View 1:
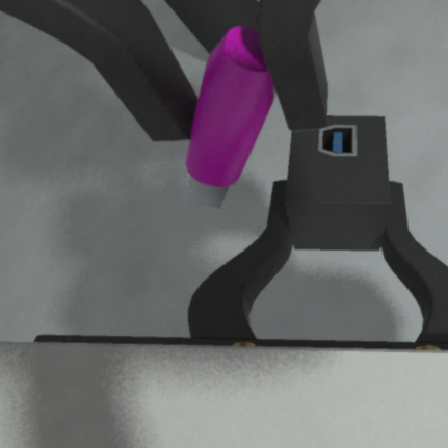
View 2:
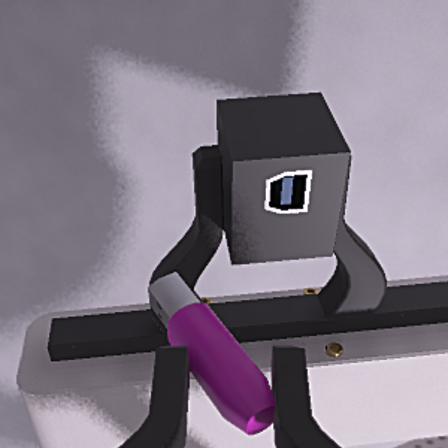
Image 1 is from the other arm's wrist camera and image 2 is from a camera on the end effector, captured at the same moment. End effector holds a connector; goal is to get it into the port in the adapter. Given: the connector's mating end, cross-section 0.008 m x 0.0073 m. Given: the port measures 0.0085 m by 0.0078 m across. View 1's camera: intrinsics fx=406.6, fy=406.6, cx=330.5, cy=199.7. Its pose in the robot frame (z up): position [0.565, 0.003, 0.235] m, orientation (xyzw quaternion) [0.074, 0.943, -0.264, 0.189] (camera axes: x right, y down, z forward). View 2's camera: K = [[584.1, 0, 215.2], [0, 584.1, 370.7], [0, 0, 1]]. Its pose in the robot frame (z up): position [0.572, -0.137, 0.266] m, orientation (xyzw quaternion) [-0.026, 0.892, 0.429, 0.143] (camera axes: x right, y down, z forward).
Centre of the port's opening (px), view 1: (337,140)
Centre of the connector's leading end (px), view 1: (205,189)
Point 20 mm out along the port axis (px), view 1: (338,78)
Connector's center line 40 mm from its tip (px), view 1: (248,56)
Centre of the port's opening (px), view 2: (287,193)
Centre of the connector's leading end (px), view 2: (162,289)
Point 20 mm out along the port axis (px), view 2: (308,252)
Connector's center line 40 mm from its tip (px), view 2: (258,415)
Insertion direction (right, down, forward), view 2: [-0.12, -0.76, 0.64]
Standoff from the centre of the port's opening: 5.4 mm
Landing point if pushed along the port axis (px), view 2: (161,274)
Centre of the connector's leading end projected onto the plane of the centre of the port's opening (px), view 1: (212,202)

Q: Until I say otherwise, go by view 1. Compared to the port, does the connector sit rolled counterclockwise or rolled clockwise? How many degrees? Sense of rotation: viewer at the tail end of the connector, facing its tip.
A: 0°

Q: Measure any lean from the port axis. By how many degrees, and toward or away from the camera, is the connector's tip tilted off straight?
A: 8 degrees, away from the camera.

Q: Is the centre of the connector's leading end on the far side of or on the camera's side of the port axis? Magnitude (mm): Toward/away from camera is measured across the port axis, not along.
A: Camera's side, 11.5 mm

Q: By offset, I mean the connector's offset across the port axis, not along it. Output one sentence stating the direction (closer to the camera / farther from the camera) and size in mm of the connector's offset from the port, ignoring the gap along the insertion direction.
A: The connector is 11.5 mm closer to the camera.
